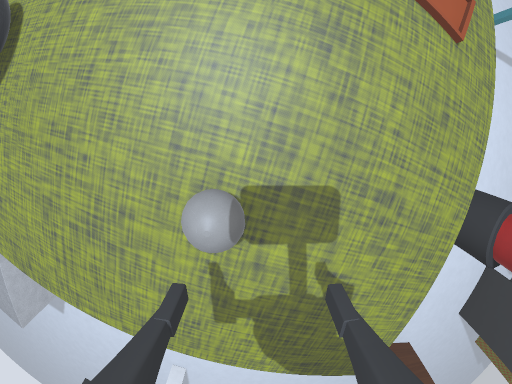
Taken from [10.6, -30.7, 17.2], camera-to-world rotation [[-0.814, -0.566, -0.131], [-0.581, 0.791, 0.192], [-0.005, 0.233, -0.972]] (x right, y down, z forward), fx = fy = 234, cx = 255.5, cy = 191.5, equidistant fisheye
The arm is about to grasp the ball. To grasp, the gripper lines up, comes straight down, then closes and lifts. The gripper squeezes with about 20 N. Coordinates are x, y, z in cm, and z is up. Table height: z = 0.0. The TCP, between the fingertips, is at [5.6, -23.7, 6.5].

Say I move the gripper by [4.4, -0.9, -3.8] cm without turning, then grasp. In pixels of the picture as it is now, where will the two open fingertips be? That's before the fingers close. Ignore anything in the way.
[156, 217] and [272, 218]

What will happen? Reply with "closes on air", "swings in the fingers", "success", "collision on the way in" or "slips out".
success

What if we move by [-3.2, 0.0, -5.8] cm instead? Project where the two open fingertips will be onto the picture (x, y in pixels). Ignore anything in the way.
[239, 268] and [334, 265]

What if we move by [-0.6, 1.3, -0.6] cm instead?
[189, 302] and [316, 303]

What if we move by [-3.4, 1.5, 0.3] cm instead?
[222, 334] and [346, 328]

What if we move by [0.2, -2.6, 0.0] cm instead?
[207, 261] and [354, 258]

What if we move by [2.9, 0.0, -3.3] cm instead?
[165, 241] and [282, 244]

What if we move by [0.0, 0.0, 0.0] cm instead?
[187, 292] and [326, 292]

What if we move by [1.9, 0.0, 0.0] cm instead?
[160, 274] and [302, 279]
